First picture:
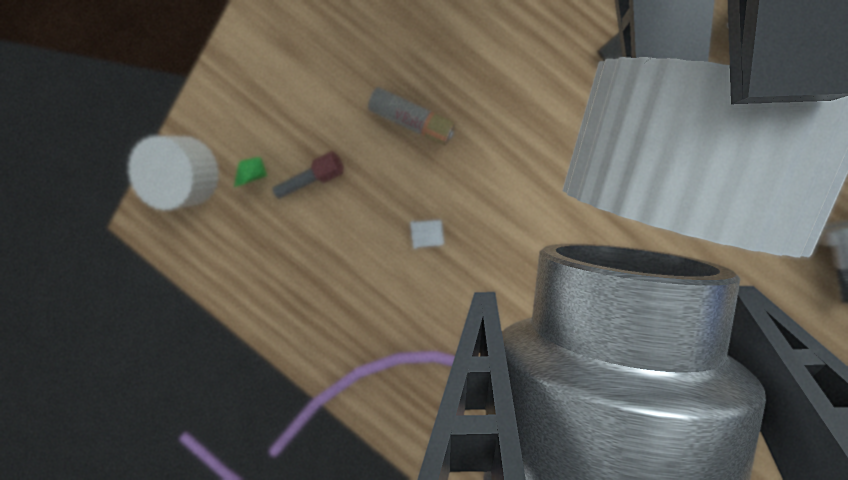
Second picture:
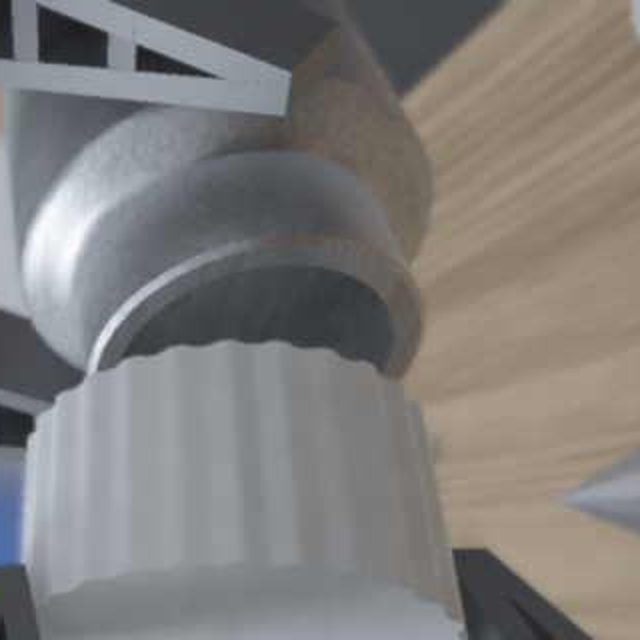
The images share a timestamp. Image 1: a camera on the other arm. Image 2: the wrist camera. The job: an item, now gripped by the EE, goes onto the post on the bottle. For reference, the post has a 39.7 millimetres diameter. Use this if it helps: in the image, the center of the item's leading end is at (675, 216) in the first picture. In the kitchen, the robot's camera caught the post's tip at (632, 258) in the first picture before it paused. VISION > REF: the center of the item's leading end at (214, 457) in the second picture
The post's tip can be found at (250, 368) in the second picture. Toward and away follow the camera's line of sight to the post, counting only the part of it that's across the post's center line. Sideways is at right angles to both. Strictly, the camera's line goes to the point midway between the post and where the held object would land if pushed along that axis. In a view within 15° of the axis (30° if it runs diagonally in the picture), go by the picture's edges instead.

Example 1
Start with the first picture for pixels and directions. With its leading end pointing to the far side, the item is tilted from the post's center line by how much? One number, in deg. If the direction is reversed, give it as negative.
3
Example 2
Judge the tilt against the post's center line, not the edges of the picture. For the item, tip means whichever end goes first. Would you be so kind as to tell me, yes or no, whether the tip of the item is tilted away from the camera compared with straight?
Yes
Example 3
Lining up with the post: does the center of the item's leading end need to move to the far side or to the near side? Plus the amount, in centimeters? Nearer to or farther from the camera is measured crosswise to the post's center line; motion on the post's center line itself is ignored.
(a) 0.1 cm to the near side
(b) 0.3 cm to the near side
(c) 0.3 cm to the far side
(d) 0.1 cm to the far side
c
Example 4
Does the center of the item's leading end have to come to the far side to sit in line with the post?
yes
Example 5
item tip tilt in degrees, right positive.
-10
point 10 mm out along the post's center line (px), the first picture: (639, 212)
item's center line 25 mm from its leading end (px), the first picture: (720, 89)
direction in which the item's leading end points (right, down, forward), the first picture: [-0.20, 0.94, 0.27]
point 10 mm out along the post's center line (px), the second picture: (268, 427)
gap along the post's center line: 1.0 cm
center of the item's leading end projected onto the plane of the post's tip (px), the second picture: (199, 398)
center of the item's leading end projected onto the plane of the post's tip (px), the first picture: (667, 265)
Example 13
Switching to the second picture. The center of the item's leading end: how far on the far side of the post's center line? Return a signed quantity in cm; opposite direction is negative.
0.3
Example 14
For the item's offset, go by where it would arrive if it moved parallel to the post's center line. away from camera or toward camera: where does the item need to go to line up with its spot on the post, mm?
toward camera, 3 mm
